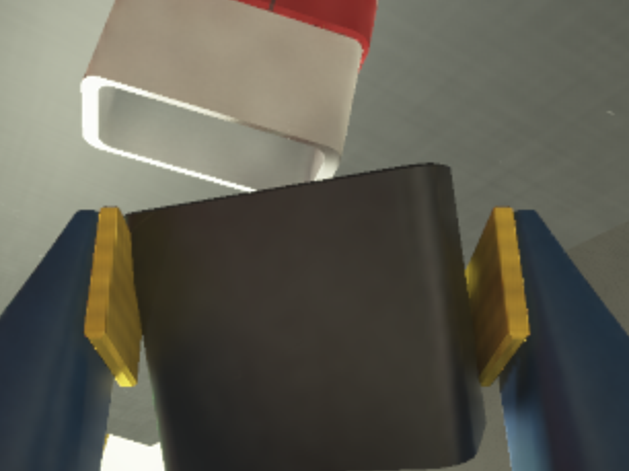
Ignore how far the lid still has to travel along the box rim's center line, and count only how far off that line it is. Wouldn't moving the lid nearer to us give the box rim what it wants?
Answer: No
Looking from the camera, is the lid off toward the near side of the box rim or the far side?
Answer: Near side
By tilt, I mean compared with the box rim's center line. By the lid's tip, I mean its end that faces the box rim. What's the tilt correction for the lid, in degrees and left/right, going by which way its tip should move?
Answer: 24° right
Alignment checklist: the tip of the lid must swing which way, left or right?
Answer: right
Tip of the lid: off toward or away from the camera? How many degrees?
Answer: Toward, 28°
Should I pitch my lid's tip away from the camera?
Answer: Yes.
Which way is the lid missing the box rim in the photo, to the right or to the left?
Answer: It's missing it to the right.
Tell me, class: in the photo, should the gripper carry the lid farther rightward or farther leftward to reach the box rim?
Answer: It should carry it farther leftward.
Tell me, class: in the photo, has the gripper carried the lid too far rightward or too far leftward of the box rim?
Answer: It has carried it too far rightward.
